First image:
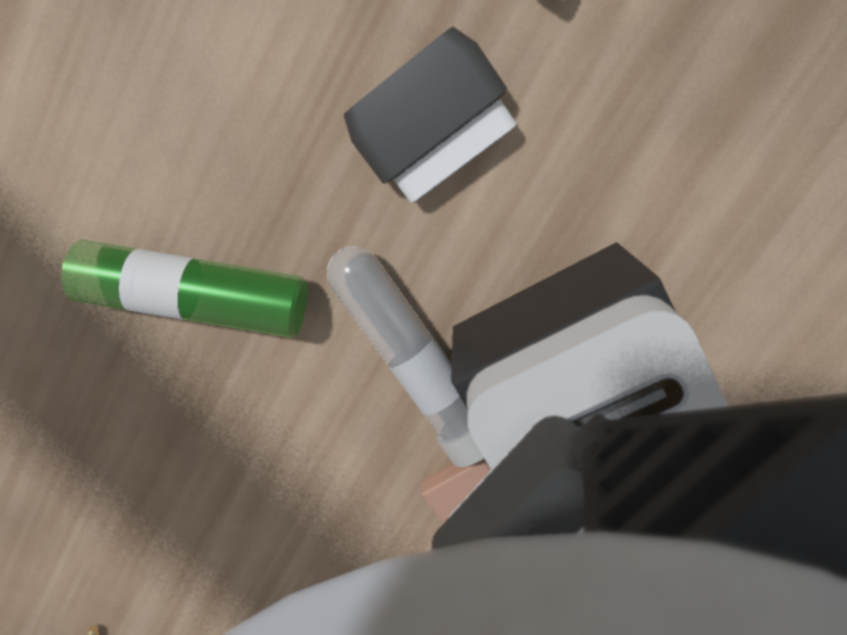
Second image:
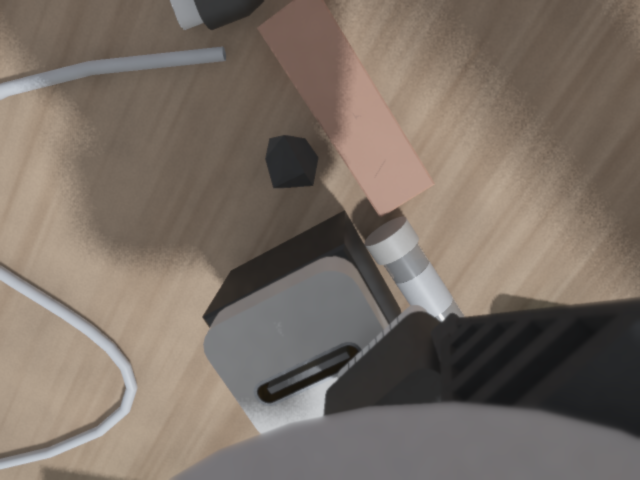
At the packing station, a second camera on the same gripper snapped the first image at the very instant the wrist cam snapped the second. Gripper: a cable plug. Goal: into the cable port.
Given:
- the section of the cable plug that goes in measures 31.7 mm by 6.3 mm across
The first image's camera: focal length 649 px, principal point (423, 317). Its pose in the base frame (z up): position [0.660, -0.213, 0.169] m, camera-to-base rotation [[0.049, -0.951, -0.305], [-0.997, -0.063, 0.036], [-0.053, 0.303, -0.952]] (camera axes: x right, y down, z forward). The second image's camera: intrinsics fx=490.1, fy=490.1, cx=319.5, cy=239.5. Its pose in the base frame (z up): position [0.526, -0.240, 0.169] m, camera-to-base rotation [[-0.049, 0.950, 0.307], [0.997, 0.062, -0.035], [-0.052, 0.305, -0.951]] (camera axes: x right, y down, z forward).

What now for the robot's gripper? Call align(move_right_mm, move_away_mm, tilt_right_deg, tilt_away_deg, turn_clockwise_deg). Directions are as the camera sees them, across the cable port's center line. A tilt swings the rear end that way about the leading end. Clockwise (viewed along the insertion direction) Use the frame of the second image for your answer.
align(-19.8, 11.2, 1, -6, 21)
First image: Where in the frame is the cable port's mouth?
(605, 421)
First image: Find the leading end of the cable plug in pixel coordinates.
(504, 477)
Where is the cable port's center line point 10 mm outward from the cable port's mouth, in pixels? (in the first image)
(617, 446)
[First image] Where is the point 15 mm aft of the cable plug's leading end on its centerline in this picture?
(511, 514)
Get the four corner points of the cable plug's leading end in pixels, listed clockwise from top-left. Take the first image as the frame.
(545, 410), (569, 430), (465, 541), (441, 522)
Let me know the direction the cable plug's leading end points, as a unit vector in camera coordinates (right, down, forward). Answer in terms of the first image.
[0.03, -0.20, 0.98]
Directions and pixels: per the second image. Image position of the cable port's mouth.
(307, 374)
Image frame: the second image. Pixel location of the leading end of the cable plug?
(381, 346)
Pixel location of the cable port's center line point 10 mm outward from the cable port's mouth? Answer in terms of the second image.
(304, 396)
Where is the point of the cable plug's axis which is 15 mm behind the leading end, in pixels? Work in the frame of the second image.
(384, 384)
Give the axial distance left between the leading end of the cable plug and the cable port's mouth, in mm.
3
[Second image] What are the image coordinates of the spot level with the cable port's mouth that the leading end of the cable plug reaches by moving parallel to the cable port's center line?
(380, 340)
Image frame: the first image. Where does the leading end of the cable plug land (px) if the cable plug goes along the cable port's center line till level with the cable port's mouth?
(503, 469)
